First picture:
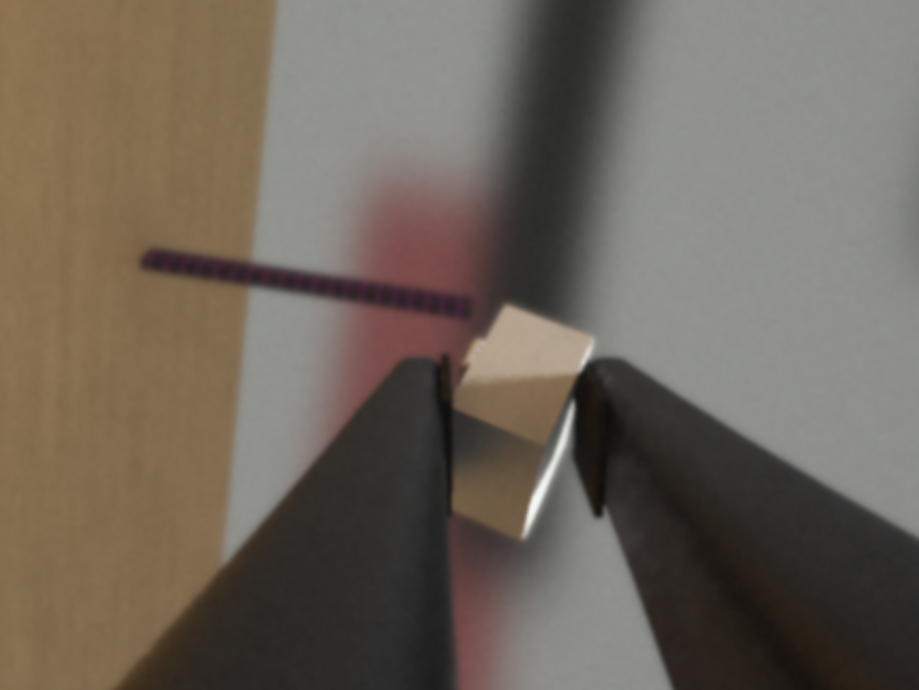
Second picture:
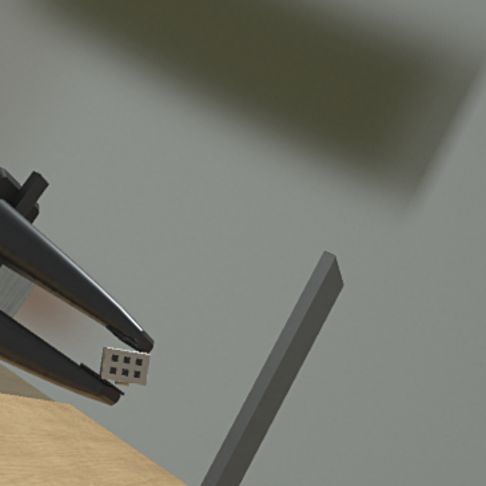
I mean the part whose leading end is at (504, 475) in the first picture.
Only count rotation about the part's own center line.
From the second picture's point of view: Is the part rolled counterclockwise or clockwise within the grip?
Counterclockwise
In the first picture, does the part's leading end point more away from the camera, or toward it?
Away
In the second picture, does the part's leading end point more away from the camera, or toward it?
Toward
